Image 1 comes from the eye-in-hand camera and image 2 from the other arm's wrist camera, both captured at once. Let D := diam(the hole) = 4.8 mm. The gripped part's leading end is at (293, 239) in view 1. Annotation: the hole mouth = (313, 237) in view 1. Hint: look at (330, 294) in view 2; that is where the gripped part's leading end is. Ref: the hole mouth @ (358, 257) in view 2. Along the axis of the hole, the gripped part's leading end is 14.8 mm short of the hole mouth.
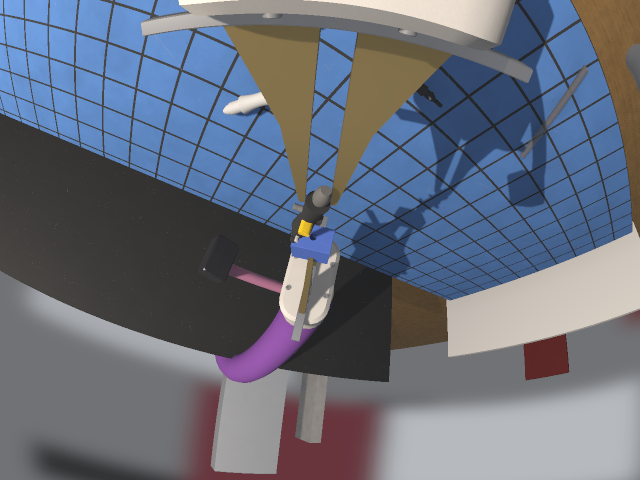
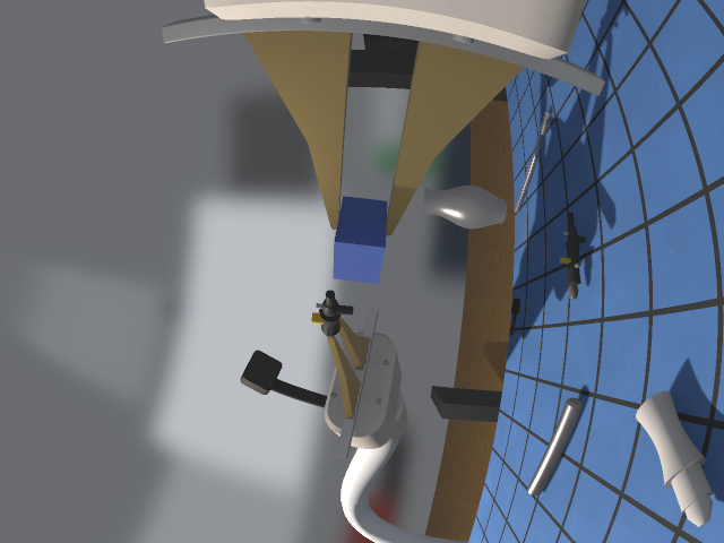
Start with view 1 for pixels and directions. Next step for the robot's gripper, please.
Tilt the gripped part's rear end 13.1° left and 4.3° away from the camera, pivoting on its tip. Move the gripped part 13.1 mm right and 8.5 mm away from the camera. Then guide it straight in.
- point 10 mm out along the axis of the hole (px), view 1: (313, 231)
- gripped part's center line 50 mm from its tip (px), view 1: (314, 207)
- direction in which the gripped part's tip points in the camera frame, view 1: [-0.30, 0.28, 0.91]
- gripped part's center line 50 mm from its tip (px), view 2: (330, 324)
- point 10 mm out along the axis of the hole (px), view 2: (357, 271)
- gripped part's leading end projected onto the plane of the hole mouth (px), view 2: (330, 273)
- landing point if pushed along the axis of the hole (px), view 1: (293, 248)
